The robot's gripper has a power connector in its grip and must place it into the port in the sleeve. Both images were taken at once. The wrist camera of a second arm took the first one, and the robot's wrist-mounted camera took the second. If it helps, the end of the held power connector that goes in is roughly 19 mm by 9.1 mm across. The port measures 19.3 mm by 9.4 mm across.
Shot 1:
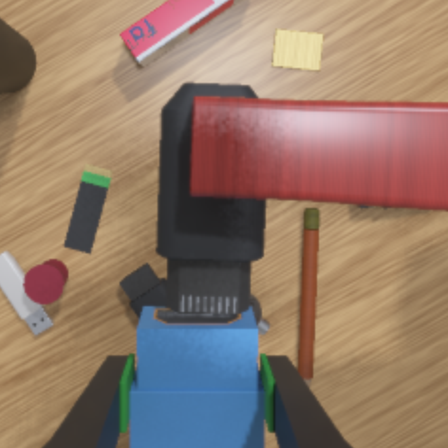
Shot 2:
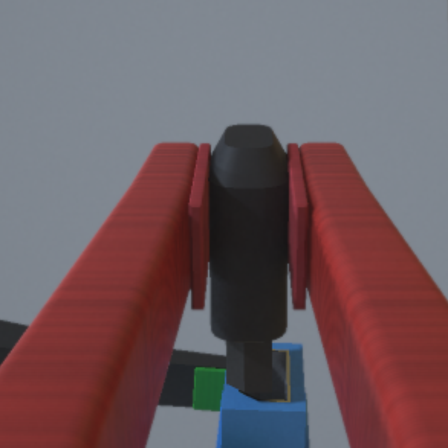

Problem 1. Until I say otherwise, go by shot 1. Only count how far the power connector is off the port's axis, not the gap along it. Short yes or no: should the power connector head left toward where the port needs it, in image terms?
Yes

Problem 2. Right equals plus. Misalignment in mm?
2 mm

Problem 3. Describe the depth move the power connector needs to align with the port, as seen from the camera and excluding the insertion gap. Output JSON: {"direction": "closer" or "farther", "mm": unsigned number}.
{"direction": "farther", "mm": 3}

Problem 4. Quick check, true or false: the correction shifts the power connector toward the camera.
False

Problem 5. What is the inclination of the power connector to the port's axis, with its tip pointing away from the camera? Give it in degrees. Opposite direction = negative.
1

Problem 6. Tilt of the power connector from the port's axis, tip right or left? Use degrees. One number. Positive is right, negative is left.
-2

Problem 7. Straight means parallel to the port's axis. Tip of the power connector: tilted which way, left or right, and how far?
2° to the left
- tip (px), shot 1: [207, 307]
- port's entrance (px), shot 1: [197, 316]
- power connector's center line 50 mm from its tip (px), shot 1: [216, 88]
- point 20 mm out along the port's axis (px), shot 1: [197, 231]
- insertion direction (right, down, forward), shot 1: [0.00, 1.00, 0.05]
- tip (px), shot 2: [248, 366]
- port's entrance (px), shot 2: [264, 374]
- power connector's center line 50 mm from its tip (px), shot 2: [248, 139]
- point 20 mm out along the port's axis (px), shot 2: [266, 288]
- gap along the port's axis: 3 mm
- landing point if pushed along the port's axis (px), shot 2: [248, 379]
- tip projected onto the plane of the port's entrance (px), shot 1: [207, 321]
